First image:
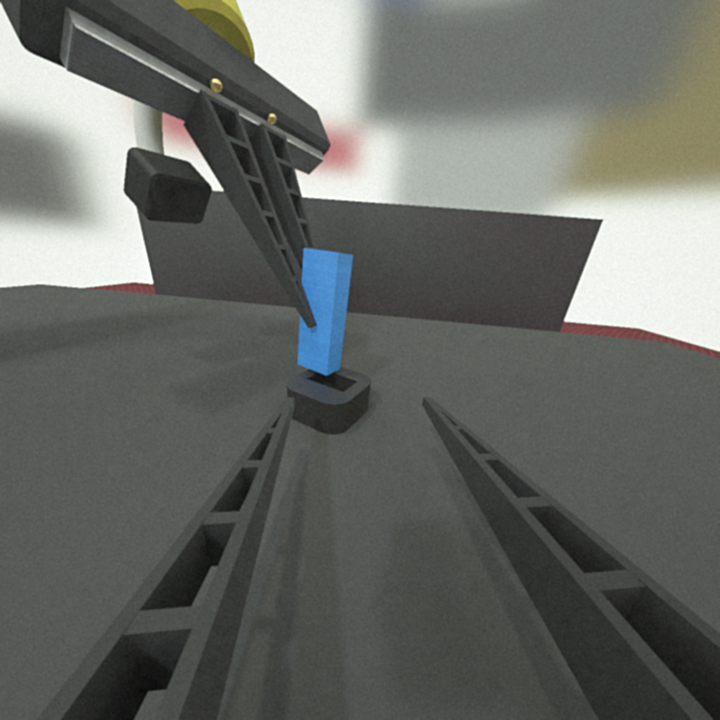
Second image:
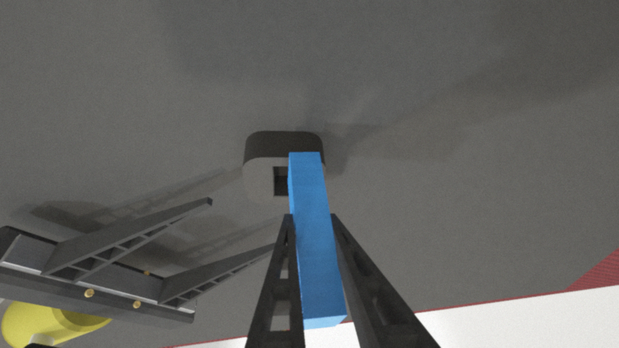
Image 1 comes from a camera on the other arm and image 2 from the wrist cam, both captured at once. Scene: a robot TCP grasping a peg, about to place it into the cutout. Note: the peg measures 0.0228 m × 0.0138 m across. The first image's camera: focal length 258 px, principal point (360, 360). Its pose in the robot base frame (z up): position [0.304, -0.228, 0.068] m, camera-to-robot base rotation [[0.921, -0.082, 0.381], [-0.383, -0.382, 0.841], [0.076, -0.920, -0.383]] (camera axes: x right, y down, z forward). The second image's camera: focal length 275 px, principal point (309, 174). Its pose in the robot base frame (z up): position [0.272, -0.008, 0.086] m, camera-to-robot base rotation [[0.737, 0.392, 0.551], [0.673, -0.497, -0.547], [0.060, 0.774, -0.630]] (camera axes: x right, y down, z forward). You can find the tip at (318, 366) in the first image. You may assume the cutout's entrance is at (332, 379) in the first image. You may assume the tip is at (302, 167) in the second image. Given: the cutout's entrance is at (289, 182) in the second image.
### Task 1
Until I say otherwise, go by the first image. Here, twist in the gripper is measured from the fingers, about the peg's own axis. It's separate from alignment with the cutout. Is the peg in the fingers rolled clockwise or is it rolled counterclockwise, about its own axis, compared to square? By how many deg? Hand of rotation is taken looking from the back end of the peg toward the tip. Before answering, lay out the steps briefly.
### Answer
Across its tip, its midline runs from (305, 361) to (333, 371)
Square in the fingers, that would run from (305, 361) to (333, 371)
So it's rolled about 0°
Final answer: 0°
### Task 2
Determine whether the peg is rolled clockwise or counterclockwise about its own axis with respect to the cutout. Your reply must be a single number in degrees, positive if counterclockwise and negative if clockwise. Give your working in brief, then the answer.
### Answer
Across its tip, its midline runs from (305, 361) to (333, 371)
Matched to the cutout, that would run from (304, 361) to (333, 371)
So it's rolled about 1° clockwise
Final answer: -1
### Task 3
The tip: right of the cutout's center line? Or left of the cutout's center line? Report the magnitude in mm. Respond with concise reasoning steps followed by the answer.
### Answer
Tip at (318, 366), cutout at (332, 379)
Gap along the axis ≈ 2.1 mm
Pushed straight in, it lands at (318, 369)
Its miss has a component of 14.0 px left
Scale that way ≈ 1.63 px/mm
Offset = 14.0 / 1.63 = 8.6 mm
Final answer: Left, 8.6 mm
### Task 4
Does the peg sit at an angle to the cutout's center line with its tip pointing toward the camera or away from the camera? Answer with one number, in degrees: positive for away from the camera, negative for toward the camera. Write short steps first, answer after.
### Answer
If it were straight, the peg would be seen about 66° from end-on
It's seen about 67° from end-on
Its back end leans 67 - 66 = 1° away from the camera, so its tip points toward the camera
Final answer: -1
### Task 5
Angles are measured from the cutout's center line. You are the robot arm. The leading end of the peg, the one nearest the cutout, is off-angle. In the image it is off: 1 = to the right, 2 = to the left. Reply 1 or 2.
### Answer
2
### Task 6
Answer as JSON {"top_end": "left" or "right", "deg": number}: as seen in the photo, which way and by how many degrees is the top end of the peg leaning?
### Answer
{"top_end": "right", "deg": 3}
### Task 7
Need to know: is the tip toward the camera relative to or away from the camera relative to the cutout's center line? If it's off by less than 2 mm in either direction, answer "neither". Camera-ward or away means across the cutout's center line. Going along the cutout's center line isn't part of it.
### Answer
Away
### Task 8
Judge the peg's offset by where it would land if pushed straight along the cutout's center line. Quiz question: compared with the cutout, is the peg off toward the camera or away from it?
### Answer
Away from it
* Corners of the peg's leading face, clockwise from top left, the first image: (297, 364), (311, 358), (339, 368), (326, 375)
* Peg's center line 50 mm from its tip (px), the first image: (325, 285)
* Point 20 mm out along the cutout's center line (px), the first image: (333, 347)
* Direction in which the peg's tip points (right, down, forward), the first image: [-0.13, 0.92, 0.36]
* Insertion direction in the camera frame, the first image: [-0.08, 0.92, 0.38]
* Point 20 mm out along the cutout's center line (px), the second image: (290, 215)
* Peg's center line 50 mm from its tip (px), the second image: (314, 270)
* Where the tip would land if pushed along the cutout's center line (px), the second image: (302, 164)
